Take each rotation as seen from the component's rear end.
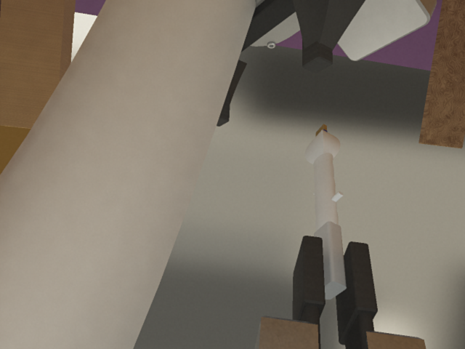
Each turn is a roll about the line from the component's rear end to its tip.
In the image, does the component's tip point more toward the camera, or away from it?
Away
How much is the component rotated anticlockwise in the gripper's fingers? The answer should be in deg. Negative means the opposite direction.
-25
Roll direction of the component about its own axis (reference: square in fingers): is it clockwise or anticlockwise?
Clockwise
